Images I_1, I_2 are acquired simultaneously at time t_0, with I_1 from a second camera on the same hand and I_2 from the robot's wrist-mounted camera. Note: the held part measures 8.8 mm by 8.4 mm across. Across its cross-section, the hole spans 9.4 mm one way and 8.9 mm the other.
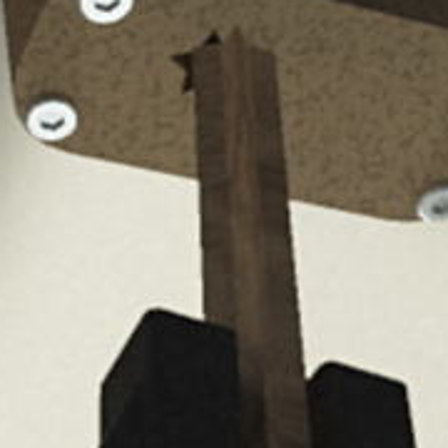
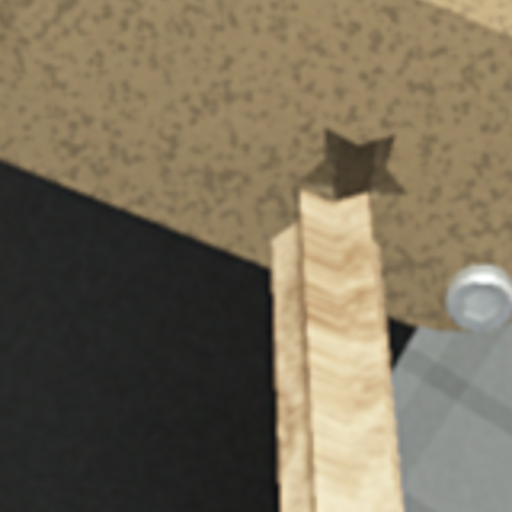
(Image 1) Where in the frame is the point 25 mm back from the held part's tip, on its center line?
(242, 215)

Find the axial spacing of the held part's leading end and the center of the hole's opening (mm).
3.6

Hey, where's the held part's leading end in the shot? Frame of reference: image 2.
(327, 229)

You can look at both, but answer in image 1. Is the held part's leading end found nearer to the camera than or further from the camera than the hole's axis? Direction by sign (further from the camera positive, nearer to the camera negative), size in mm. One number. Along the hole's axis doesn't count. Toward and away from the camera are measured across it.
-2.8

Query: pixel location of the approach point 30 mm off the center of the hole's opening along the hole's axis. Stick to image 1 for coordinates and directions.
(256, 259)

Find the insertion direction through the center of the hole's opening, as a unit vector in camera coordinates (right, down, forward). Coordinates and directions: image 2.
[0.17, -0.68, 0.71]

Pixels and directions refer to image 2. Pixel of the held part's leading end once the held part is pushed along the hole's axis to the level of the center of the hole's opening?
(331, 206)

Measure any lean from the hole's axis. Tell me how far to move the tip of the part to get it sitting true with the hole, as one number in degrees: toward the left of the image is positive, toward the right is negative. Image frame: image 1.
6.2°

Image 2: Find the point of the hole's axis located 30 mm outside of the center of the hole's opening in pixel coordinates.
(323, 391)

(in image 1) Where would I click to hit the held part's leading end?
(231, 60)

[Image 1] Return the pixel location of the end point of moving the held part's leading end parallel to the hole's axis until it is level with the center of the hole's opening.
(226, 39)

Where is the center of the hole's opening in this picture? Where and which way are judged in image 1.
(209, 65)

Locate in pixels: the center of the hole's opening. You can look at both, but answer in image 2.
(353, 173)

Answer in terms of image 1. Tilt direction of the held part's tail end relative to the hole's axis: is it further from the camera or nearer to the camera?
nearer

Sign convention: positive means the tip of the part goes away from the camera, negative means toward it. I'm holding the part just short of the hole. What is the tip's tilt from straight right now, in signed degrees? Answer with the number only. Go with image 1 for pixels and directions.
4.4

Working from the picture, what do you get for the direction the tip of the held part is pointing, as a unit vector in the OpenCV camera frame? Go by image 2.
[0.05, -0.72, 0.69]

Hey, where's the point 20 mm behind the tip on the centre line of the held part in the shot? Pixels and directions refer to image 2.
(337, 385)

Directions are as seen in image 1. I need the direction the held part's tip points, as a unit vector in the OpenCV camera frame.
[0.05, -0.72, 0.69]

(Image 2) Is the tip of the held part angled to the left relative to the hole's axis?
yes

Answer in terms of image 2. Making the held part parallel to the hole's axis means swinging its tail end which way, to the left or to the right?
left

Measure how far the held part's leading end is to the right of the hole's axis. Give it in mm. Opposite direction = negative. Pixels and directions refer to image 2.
-1.5

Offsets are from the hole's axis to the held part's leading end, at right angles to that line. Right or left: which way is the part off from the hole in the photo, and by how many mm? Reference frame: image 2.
Left, 1.5 mm
